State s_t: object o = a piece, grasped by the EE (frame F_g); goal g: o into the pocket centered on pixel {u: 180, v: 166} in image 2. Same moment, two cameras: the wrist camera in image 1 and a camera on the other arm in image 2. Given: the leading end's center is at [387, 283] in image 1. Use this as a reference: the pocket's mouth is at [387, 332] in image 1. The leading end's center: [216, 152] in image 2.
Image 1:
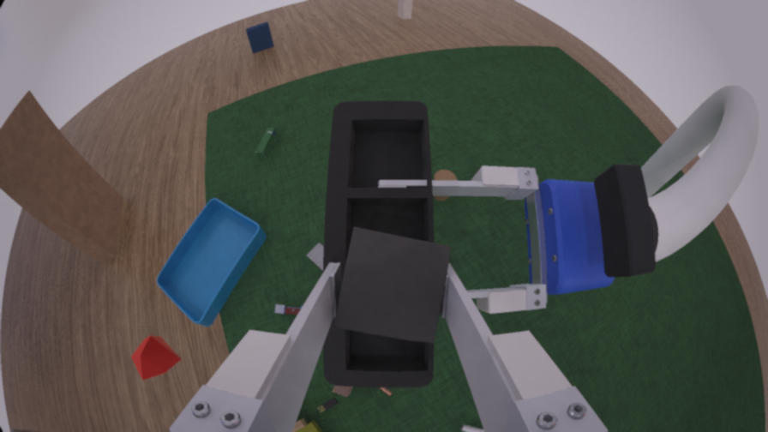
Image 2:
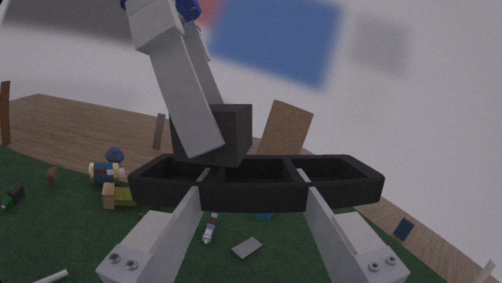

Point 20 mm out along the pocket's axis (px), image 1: [386, 339]
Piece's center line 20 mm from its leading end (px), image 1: [390, 285]
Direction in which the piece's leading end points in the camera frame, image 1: [-0.09, 0.20, 0.98]
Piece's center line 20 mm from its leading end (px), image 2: [215, 127]
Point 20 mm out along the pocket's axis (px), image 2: [178, 143]
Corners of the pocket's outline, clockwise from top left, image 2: [137, 176], [167, 156], [217, 158], [202, 181]
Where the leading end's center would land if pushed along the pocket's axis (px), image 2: [217, 168]
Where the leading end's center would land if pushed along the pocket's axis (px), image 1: [387, 283]
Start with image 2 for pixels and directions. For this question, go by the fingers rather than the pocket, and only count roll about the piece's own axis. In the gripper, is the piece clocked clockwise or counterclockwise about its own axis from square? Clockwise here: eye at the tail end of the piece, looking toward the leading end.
Clockwise
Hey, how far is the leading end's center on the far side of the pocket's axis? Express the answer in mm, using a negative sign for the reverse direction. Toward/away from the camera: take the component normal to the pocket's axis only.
-10.5
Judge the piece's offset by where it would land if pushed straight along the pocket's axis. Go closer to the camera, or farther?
Farther.
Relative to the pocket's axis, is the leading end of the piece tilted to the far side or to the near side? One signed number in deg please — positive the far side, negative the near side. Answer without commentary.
5
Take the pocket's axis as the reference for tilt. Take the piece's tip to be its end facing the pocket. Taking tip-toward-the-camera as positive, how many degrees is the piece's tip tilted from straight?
-5 degrees
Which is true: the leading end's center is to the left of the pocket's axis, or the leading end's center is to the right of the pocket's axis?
Right
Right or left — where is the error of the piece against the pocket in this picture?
Right
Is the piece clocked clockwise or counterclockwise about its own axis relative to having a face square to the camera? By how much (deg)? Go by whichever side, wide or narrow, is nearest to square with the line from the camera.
24° clockwise
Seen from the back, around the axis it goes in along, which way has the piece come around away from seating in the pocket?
Clockwise
